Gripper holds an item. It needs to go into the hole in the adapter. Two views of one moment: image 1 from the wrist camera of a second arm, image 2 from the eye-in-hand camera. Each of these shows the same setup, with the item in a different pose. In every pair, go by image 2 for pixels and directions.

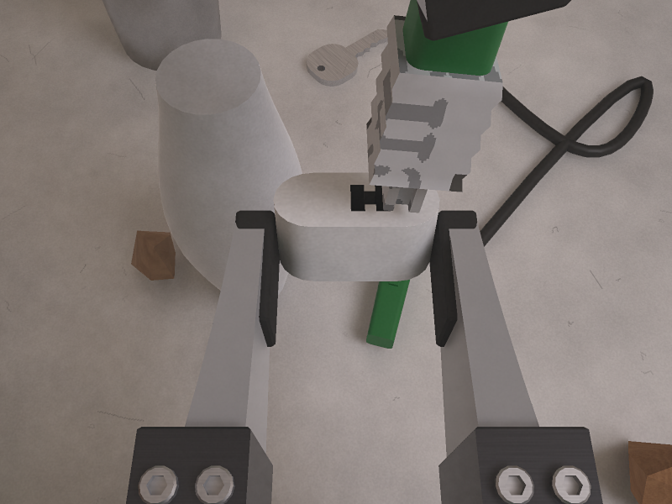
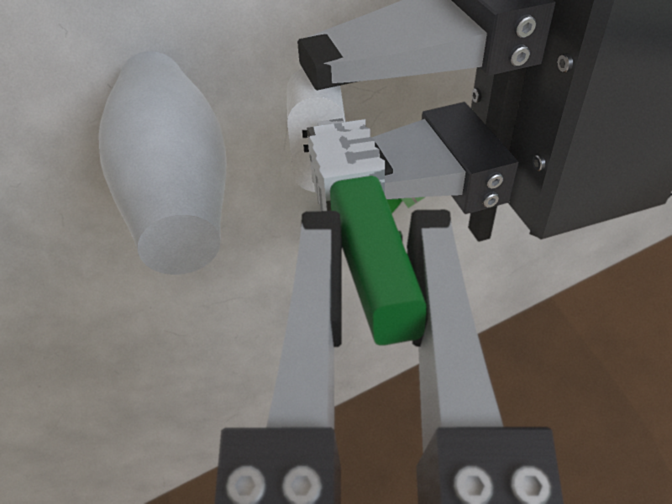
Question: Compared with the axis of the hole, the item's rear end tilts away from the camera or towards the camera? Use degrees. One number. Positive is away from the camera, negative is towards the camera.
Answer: -7
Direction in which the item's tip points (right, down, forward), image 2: [-0.18, -0.63, 0.76]
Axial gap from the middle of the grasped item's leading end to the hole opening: 3.4 mm

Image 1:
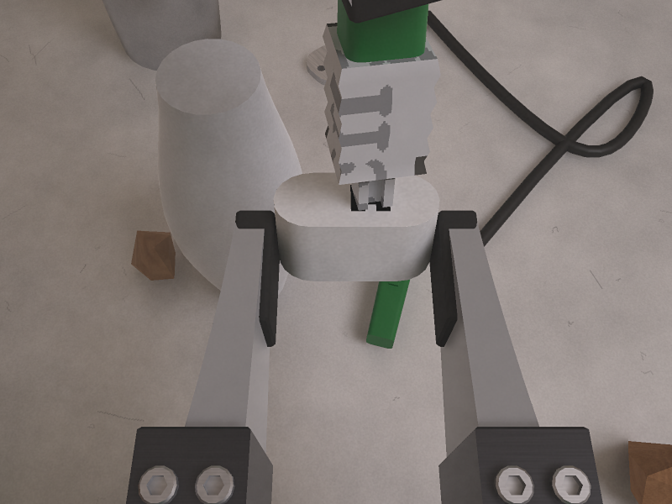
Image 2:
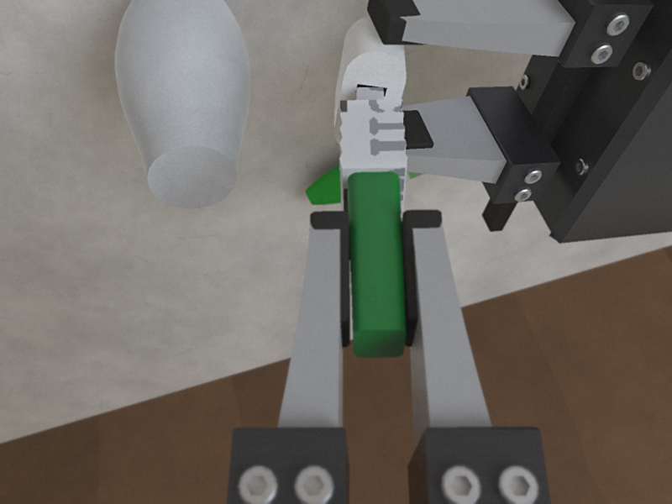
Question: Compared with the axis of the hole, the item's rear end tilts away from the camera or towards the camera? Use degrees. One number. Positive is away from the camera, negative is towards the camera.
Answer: 0
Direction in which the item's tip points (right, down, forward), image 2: [0.01, -0.79, 0.62]
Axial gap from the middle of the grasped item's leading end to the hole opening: 0.2 mm
